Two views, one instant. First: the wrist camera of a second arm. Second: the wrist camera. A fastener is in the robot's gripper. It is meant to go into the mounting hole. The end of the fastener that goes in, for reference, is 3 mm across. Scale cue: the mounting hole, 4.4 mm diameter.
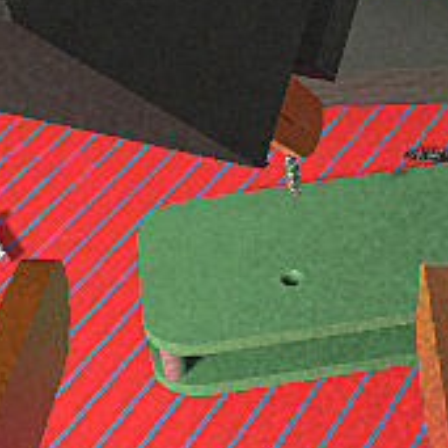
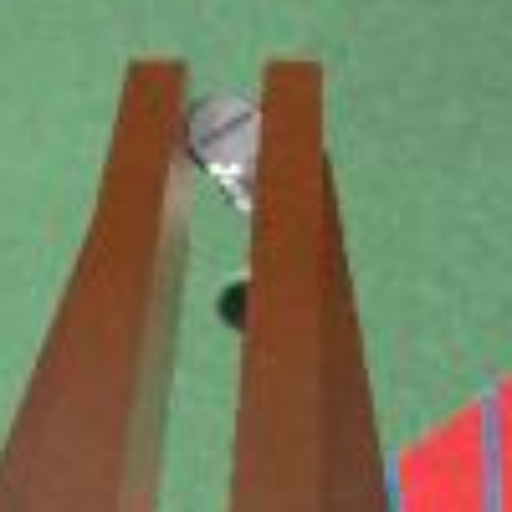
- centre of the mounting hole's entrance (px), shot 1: (292, 277)
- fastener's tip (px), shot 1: (294, 191)
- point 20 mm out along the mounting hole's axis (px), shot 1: (283, 206)
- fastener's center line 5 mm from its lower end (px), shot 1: (292, 172)
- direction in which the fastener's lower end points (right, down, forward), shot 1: [0.09, 0.77, 0.63]
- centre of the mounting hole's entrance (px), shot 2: (246, 300)
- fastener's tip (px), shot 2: (239, 191)
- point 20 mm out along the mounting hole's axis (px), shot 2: (240, 263)
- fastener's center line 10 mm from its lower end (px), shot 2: (233, 162)
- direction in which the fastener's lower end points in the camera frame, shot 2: [-0.01, 0.23, 0.97]
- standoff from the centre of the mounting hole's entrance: 20.4 mm
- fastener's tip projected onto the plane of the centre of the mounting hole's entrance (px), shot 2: (245, 238)
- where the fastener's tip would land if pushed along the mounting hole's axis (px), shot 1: (302, 264)

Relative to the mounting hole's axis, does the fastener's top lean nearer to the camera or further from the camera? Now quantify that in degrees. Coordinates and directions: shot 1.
further, 1.4 degrees

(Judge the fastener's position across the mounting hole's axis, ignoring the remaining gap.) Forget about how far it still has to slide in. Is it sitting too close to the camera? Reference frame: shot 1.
No

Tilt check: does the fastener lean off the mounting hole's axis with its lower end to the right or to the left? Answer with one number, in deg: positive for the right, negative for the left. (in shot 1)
0.6
